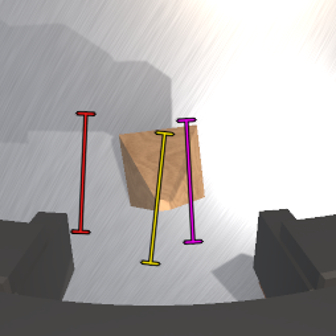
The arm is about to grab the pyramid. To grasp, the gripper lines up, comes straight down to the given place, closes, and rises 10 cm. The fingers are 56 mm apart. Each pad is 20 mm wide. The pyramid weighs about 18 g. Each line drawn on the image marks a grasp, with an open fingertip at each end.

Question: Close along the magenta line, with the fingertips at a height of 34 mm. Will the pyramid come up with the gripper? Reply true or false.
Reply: true
